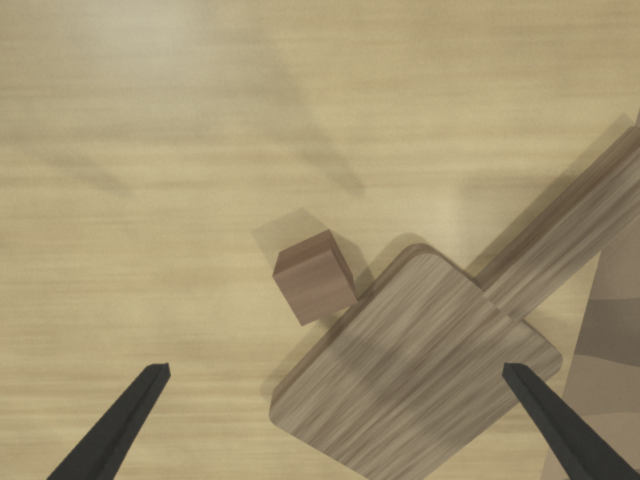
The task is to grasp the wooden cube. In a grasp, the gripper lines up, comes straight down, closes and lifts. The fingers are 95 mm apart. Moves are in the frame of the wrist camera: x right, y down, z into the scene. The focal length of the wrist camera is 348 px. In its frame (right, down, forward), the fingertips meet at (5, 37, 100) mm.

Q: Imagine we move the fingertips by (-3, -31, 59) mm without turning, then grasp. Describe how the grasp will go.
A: A finger catches its edge, and pushes it aside.
